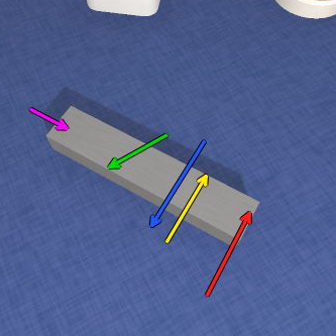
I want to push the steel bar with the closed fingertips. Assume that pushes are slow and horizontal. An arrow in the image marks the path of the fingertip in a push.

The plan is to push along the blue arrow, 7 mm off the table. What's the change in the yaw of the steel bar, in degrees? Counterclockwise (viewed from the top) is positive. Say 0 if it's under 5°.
-36
